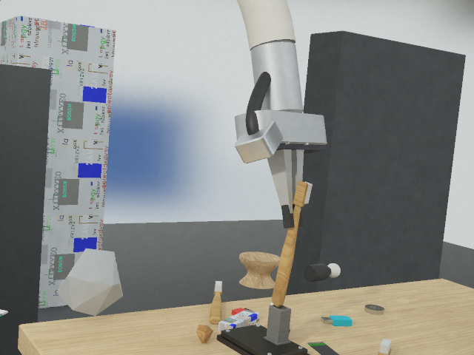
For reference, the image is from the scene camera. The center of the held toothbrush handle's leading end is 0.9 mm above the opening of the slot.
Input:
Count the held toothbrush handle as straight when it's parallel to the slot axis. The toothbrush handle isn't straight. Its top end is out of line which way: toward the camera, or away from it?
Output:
toward
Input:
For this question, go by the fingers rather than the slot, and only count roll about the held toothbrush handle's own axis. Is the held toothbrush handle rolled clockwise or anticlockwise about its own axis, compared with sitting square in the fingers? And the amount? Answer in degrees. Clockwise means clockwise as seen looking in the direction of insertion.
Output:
Unclear from this view: somewhere between 20° clockwise and 15° anticlockwise. A closer look or another angle would help.
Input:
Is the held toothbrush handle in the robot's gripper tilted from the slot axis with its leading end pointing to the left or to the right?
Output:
left
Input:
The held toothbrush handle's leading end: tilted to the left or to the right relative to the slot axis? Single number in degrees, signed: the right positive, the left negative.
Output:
-6
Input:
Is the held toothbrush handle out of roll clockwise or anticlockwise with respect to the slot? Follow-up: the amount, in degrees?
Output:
Hard to tell from this view: probably between 4° anticlockwise and 39° anticlockwise. I'd look again from closer, or from another side.
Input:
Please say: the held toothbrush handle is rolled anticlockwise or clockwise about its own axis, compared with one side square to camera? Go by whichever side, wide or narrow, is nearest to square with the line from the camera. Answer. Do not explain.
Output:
clockwise
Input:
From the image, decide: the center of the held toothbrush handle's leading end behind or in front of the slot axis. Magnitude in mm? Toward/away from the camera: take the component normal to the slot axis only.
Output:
Hard to tell from this view: somewhere between 1 mm behind and 16 mm behind. A closer look or another angle would help.
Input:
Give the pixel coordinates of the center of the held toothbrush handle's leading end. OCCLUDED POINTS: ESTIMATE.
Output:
(276, 304)
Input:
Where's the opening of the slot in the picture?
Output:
(280, 307)
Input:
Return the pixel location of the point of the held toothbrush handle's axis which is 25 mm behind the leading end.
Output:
(281, 283)
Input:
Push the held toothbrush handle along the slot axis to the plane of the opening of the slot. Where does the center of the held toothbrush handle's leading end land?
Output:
(276, 305)
